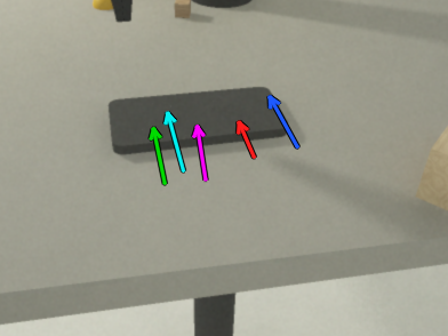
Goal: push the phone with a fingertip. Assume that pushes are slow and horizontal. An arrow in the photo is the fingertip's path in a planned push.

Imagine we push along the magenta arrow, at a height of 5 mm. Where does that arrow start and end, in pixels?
From (205, 179) to (197, 126)

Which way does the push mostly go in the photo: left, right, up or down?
up

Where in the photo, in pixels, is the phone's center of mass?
(197, 117)

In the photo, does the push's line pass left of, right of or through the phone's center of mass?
Through it

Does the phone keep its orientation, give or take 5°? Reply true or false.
true
